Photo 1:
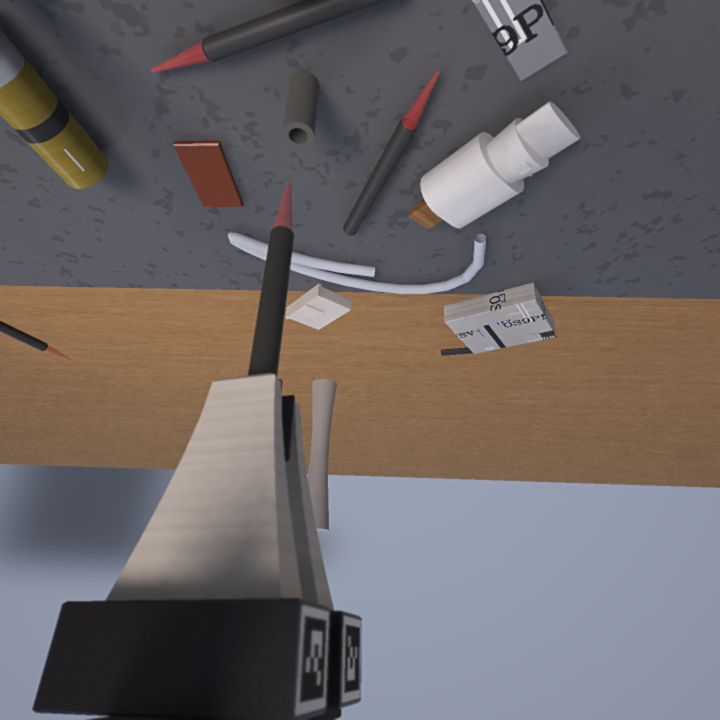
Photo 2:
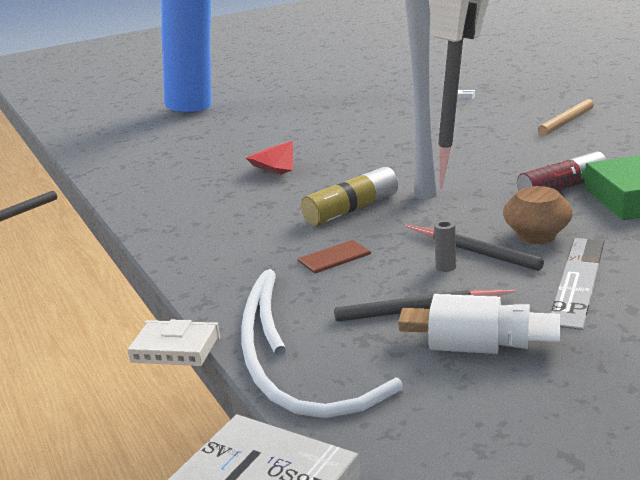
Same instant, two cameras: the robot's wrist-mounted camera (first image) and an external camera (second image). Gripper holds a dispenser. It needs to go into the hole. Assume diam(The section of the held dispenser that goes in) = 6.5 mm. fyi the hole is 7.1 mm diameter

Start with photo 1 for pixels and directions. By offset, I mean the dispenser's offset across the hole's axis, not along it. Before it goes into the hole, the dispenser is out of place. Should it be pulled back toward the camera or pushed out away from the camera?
Pulled back
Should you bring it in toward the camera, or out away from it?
In toward the camera
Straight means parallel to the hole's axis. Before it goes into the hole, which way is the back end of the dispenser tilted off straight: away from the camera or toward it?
The back end is tilted 8° toward the camera.
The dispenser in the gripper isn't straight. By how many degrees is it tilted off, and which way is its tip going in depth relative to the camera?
8°, tip away from the camera
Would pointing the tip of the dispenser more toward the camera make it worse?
No
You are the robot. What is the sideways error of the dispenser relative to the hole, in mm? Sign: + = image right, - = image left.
-0.9 mm
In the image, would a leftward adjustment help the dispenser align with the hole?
No
